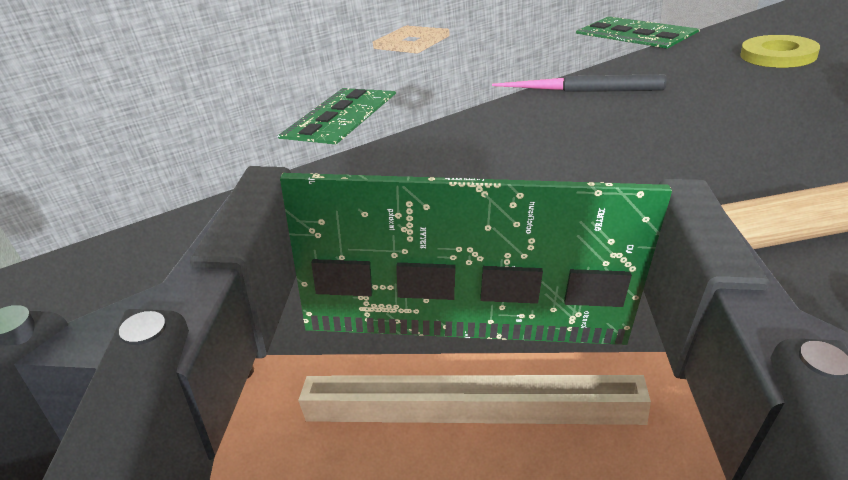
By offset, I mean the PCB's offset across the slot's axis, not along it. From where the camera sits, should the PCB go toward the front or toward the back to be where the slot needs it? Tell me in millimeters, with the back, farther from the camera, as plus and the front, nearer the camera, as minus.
-5.8 mm

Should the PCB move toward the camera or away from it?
toward

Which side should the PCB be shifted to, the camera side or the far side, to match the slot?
The camera side, 5.8 mm.

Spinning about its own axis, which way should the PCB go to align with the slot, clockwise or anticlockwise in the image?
It should go clockwise.

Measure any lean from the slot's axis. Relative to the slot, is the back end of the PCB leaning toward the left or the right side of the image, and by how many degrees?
Toward the right side, 6.7 degrees

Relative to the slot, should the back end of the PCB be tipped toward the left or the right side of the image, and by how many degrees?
Toward the left side, 6.7 degrees
